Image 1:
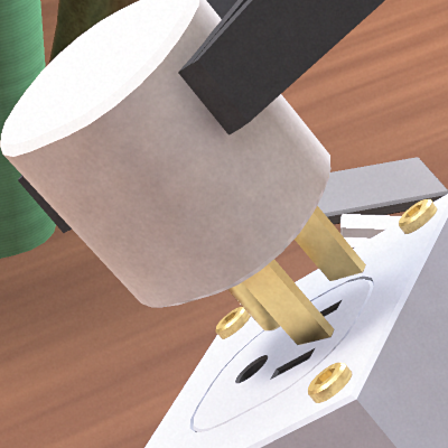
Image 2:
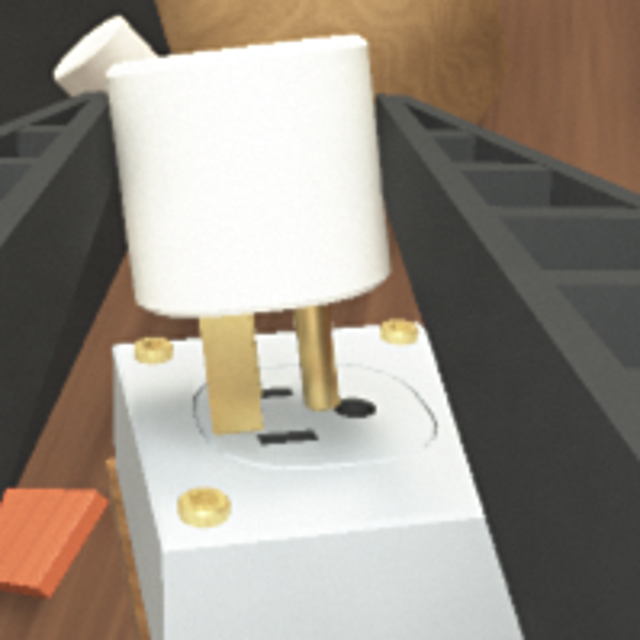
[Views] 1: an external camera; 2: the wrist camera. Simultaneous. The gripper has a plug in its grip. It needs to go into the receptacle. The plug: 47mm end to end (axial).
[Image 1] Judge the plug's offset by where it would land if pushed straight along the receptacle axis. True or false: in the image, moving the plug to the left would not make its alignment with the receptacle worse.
True
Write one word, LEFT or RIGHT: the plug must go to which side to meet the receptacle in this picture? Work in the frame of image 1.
LEFT
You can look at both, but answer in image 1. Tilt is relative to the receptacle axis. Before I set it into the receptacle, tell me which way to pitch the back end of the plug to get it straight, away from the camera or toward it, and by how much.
Away from the camera by 11°
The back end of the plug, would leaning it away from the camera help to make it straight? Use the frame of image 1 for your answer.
Yes
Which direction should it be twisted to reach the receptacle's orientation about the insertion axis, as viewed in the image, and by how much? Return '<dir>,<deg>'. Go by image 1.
counterclockwise,12
